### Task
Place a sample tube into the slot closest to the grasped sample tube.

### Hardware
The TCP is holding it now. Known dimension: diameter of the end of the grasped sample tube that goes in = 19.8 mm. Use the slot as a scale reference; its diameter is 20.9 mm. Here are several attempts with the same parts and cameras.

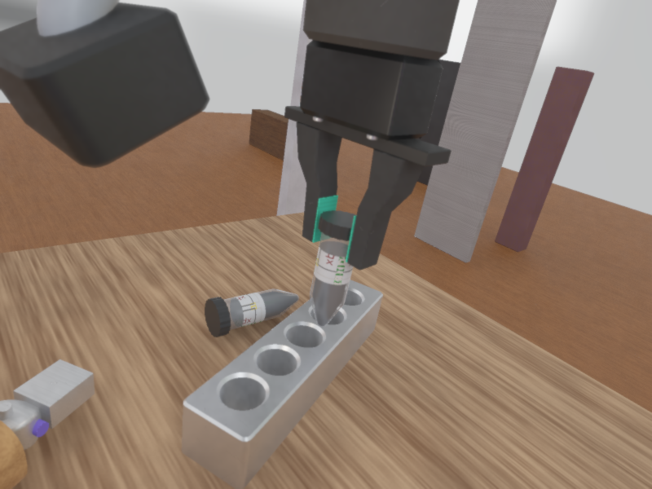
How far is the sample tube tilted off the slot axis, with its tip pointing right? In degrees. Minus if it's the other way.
-1
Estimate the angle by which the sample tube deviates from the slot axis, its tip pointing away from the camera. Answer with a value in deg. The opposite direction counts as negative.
-2
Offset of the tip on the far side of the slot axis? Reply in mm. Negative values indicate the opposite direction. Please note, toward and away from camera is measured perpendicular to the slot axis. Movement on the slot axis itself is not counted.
3.1
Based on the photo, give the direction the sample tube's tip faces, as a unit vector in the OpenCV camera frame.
[-0.18, 0.91, 0.38]

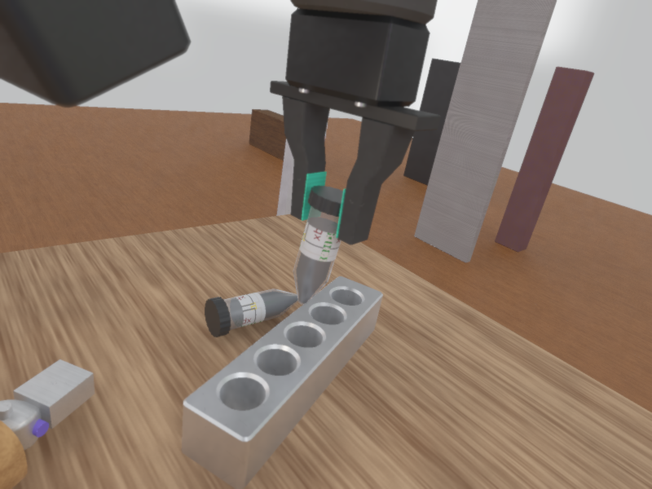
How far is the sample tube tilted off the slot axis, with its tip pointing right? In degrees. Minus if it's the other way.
-6
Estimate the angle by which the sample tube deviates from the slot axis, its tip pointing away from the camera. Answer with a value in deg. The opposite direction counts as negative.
-1
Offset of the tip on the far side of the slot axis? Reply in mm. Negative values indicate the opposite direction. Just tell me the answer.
4.0
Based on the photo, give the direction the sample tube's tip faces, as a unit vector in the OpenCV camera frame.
[-0.27, 0.89, 0.38]

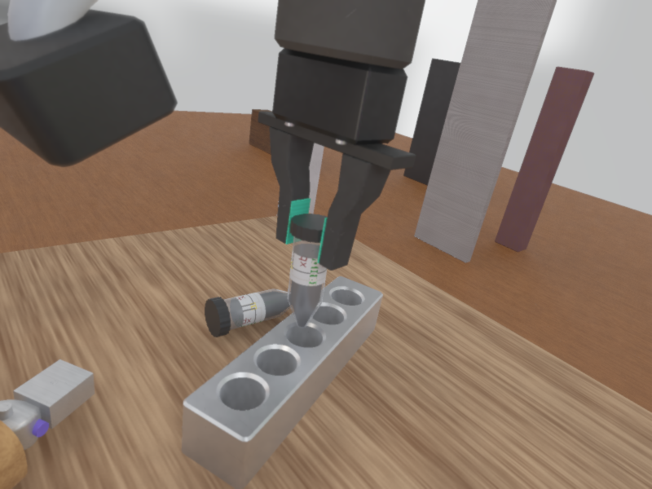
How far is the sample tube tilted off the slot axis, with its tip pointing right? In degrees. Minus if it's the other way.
2
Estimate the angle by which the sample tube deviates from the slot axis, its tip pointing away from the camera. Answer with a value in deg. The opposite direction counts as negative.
-2
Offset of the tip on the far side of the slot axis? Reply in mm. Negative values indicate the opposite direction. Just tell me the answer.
6.9
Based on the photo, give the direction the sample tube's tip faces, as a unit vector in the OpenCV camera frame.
[-0.13, 0.92, 0.38]

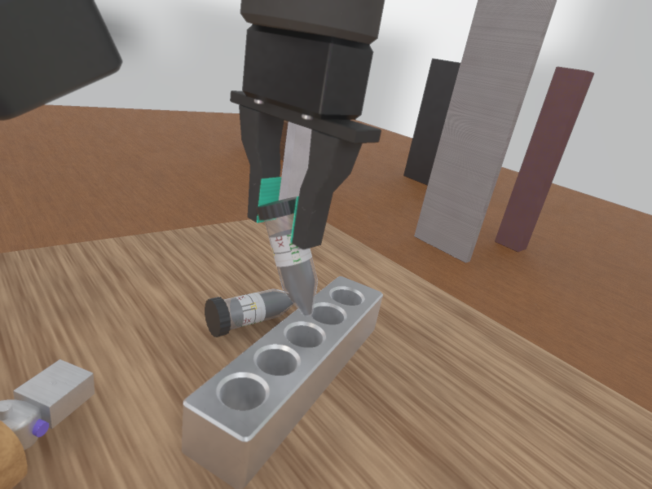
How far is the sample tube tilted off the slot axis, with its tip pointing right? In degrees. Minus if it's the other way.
23
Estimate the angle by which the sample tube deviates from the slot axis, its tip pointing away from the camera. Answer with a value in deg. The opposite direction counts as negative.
-13
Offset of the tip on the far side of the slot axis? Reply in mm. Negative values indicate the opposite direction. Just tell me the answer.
0.4
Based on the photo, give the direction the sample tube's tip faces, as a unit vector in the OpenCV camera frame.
[0.23, 0.96, 0.18]
